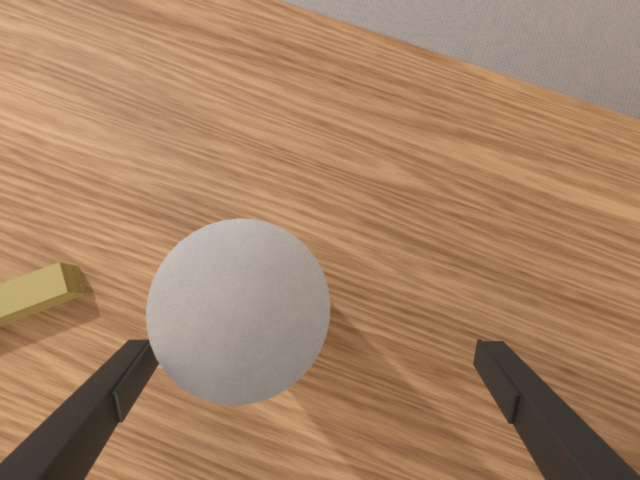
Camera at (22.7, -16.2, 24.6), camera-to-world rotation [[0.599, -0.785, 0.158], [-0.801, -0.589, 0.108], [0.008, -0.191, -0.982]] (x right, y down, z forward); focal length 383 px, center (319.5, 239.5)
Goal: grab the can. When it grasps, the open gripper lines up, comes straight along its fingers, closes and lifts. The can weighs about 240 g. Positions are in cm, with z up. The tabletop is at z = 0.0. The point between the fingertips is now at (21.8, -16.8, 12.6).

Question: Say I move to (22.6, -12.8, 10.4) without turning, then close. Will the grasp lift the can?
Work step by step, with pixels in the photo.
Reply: Open fingertips: (113, 260) and (370, 262)
Their height above the table: 10.4 cm
Way in: clear.
The fingers overlap it by 3.7 cm from their tips.
Width at the pads: 5.2 cm
Once gripped, the pads press on it about 5° from head-on.
Weight: about 240 g
Center of mass: (267, 310)
The pads can hold that.
Answer: Yes.

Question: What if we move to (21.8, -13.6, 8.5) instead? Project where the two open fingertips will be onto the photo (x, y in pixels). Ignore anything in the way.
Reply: (138, 294) and (370, 295)

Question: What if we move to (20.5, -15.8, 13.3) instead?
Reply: (89, 370) and (429, 372)

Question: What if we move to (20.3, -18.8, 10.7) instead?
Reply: (192, 420) and (475, 420)

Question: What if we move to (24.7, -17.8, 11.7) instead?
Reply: (248, 294) and (533, 296)

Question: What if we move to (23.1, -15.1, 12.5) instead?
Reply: (144, 284) and (449, 286)

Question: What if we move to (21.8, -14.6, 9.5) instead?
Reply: (147, 307) and (394, 308)

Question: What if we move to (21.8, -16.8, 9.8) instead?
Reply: (188, 343) and (444, 344)

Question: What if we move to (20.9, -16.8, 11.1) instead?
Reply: (156, 370) and (442, 371)
